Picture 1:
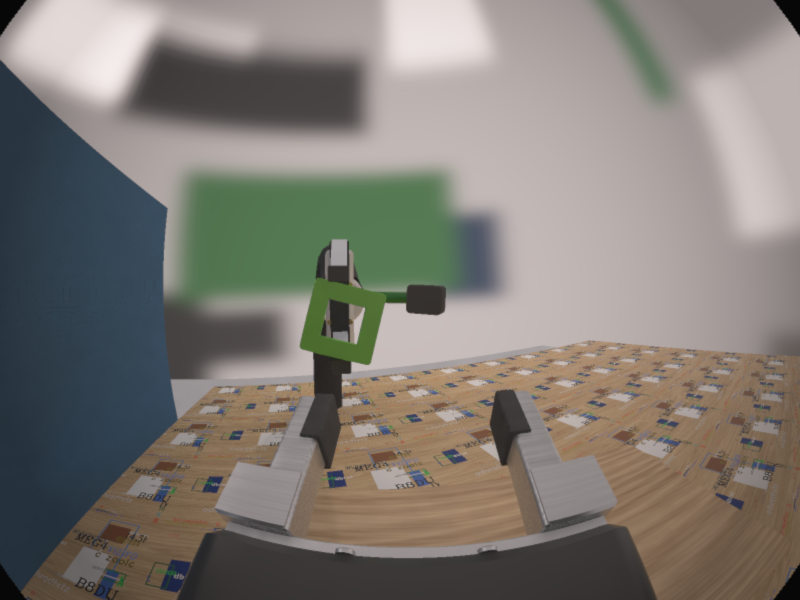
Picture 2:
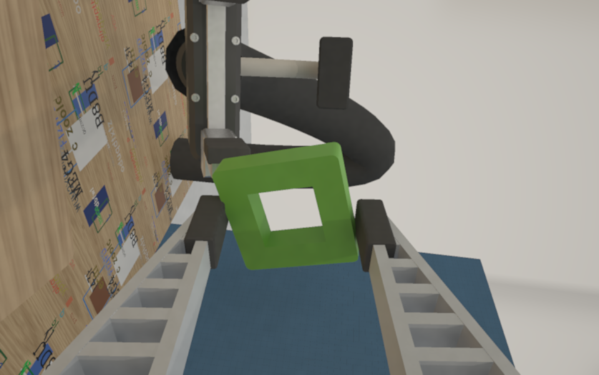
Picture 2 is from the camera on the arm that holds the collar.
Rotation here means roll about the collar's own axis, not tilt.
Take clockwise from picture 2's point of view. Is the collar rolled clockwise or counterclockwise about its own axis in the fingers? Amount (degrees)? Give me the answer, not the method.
15° counterclockwise
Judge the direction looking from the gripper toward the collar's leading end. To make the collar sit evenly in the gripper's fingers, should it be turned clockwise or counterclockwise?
Clockwise
